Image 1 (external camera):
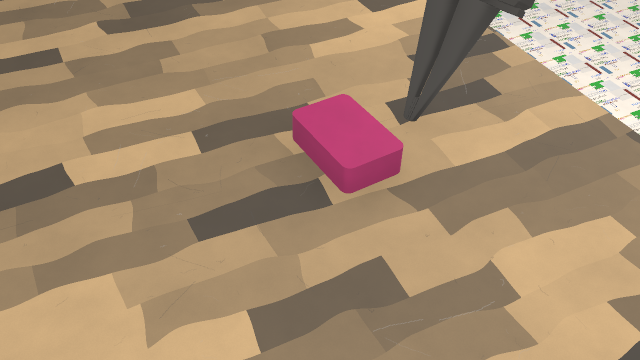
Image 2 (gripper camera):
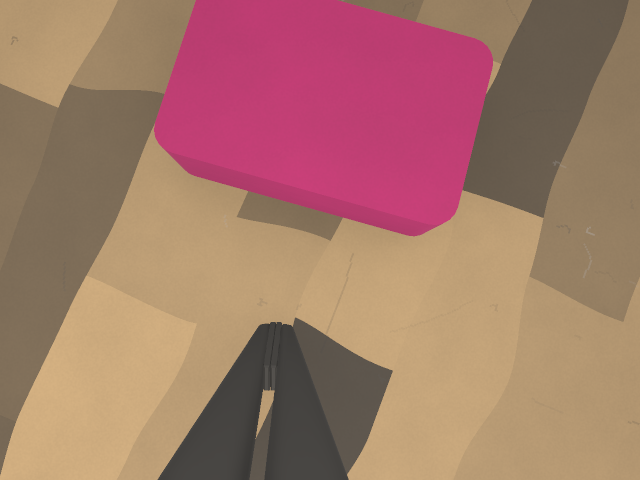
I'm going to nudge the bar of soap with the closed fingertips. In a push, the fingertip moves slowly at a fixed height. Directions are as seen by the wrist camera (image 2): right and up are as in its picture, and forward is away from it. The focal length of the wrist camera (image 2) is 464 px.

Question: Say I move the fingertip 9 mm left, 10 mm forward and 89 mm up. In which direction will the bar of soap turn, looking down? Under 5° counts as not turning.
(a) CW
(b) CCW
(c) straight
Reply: a

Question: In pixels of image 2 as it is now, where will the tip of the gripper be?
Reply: (252, 70)

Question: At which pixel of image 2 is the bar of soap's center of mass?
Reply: (325, 111)

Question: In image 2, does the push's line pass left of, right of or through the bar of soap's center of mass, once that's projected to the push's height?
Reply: Left of it

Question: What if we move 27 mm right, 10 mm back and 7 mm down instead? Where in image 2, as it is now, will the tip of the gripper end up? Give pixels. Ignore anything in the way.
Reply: (363, 364)

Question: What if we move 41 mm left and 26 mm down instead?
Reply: (151, 411)
